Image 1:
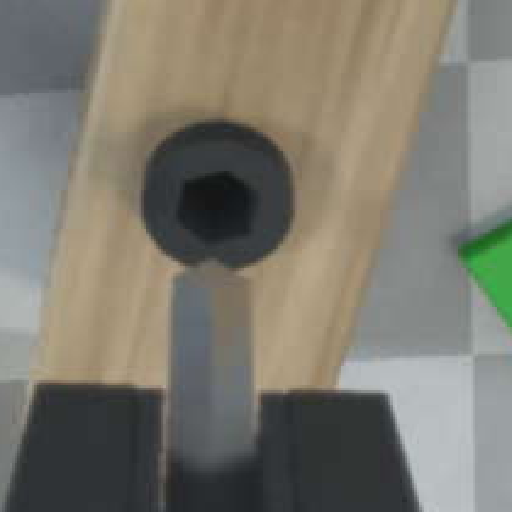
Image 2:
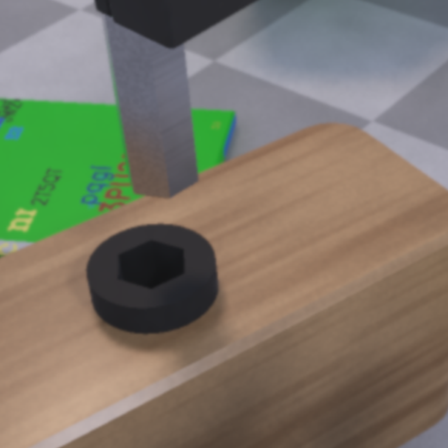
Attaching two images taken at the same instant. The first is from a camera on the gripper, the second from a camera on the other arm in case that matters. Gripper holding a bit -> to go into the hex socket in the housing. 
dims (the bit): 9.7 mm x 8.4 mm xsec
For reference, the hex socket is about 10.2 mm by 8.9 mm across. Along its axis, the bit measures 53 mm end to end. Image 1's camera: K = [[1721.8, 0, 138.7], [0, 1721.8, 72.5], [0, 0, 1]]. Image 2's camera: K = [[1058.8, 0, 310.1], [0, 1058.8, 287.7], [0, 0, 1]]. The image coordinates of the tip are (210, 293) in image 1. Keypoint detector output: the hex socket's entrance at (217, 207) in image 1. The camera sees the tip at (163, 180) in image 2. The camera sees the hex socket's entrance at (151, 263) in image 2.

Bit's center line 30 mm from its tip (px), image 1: (209, 476)
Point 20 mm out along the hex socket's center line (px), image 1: (217, 308)
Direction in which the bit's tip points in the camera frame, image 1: [0.04, -0.45, 0.89]
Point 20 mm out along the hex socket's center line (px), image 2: (131, 139)
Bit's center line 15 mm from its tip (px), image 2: (149, 77)
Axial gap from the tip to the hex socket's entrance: 12 mm
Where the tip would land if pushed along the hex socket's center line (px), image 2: (173, 253)
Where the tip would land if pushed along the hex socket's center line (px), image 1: (210, 233)

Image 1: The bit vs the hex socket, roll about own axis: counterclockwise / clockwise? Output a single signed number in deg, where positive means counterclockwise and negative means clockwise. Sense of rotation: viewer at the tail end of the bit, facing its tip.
11

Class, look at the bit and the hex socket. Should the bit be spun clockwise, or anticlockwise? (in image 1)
clockwise

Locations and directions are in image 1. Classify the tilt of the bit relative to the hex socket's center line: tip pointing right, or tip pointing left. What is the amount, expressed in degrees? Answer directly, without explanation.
0°

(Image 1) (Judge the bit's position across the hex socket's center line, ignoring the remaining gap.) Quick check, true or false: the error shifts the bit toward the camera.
False

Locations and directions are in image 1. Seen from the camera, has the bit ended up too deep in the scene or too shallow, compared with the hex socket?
Too deep
